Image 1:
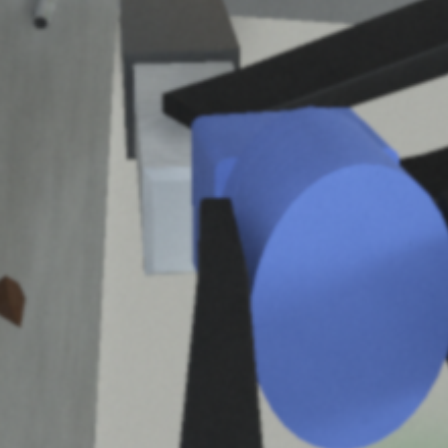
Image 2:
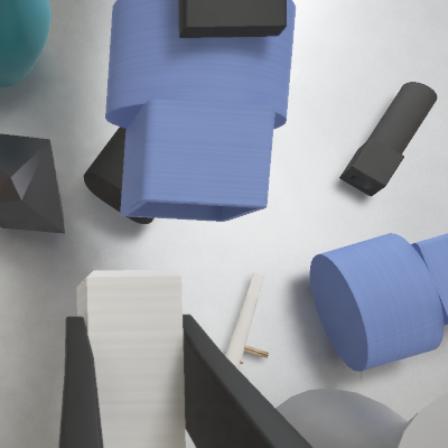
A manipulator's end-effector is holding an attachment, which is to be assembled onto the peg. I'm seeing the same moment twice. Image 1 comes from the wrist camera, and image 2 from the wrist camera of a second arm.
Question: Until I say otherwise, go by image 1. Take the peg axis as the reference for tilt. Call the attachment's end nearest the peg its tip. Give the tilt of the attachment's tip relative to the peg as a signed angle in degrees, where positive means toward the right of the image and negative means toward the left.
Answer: -6°
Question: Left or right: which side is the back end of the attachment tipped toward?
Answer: Right
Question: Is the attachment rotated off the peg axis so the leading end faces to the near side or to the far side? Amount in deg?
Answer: Far side, 3°
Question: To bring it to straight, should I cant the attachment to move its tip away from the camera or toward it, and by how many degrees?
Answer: Tip toward the camera, 3°
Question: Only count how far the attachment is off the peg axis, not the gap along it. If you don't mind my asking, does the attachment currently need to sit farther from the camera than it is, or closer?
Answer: farther
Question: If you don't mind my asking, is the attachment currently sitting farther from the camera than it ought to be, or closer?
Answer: closer
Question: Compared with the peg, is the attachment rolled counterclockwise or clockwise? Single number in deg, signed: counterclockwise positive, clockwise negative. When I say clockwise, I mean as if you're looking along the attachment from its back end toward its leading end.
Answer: 0
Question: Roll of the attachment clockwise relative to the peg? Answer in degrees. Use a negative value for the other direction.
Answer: 0
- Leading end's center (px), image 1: x=273, y=190
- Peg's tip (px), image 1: x=204, y=225
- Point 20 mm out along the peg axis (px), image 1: x=213, y=274
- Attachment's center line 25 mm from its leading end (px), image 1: x=307, y=243
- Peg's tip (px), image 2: x=125, y=274
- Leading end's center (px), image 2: x=187, y=212
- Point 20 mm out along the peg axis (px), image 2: x=123, y=203
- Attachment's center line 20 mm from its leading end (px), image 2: x=193, y=134
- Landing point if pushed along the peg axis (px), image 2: x=188, y=268
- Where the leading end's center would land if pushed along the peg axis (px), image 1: x=262, y=158
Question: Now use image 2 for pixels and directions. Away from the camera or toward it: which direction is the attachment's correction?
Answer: Away from the camera.
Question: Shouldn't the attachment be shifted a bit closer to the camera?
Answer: No
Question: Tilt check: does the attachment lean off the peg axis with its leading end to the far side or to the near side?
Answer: Far side
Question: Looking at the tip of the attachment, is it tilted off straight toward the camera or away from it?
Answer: Away
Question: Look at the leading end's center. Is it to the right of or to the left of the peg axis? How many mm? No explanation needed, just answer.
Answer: Right, 16.8 mm
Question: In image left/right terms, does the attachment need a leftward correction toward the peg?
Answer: Yes
